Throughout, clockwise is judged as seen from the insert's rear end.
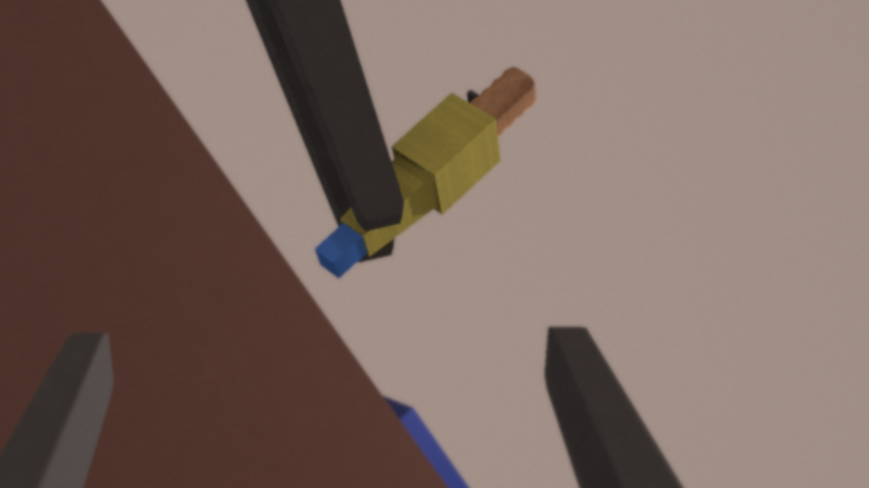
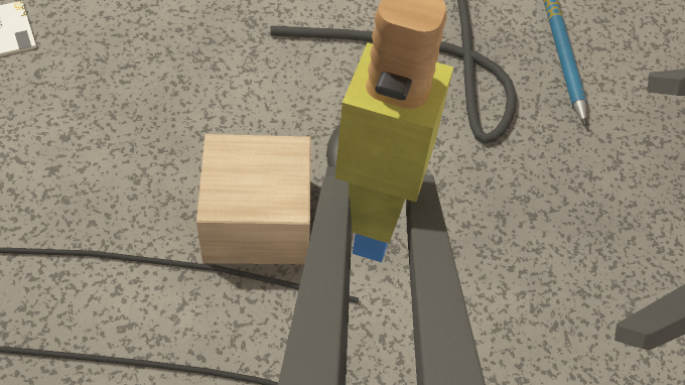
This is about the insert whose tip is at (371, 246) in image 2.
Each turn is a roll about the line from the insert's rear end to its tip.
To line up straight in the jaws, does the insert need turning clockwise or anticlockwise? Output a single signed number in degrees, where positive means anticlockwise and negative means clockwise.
17

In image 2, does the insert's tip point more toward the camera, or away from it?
away
